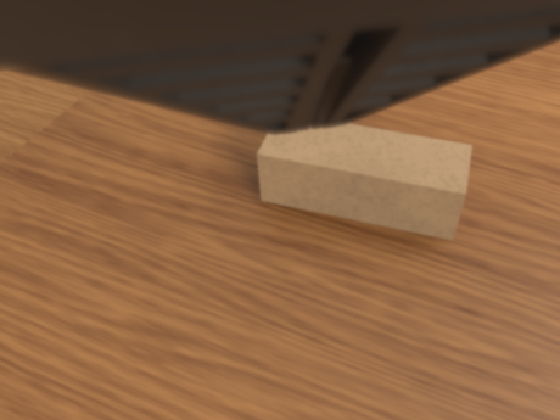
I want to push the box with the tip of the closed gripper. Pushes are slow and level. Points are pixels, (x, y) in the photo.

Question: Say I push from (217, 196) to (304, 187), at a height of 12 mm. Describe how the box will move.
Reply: It slides, and turns clockwise by about 10° (seen from above).
